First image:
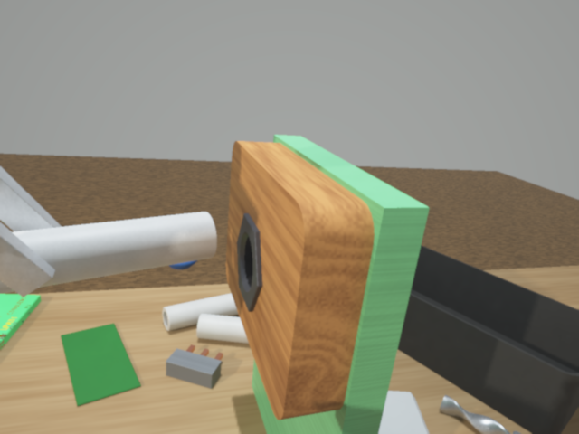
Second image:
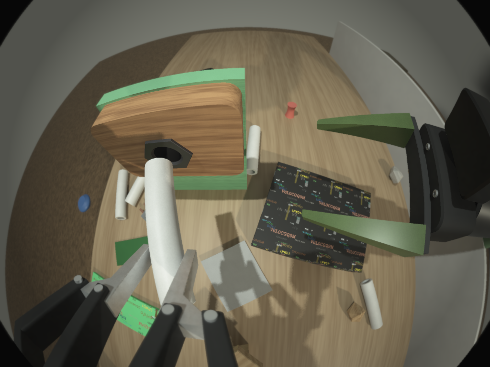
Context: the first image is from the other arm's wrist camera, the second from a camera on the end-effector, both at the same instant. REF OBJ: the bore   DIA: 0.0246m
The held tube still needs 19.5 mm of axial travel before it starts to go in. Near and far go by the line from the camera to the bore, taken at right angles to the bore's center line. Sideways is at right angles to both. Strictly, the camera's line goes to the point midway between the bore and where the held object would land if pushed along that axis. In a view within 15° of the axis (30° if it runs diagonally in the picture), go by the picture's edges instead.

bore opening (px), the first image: (245,261)
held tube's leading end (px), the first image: (207,234)
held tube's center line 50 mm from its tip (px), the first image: (81,252)
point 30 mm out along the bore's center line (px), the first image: (181,264)
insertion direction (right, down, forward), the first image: [0.95, -0.01, 0.32]
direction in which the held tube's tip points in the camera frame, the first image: [0.83, -0.11, 0.54]
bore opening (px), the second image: (166,156)
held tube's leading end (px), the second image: (158,166)
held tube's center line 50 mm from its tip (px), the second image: (164,236)
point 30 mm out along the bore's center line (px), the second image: (159,189)
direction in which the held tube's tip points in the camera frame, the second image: [-0.27, -0.87, 0.41]
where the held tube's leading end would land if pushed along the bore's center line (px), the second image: (164,144)
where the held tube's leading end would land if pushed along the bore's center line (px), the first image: (250,233)
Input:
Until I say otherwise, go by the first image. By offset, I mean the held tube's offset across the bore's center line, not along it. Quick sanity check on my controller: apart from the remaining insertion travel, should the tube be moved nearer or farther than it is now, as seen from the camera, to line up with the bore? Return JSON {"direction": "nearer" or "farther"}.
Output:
{"direction": "farther"}
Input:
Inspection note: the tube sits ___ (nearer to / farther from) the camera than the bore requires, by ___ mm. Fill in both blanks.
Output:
Nearer to, 11.9 mm
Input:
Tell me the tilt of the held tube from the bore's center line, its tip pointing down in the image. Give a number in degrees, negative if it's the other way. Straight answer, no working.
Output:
-7
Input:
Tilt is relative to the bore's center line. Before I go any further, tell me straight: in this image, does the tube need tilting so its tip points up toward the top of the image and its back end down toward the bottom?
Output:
No
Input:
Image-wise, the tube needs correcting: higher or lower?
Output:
Lower
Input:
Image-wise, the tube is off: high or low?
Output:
High
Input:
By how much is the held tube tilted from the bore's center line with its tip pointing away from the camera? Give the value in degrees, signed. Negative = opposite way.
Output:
14
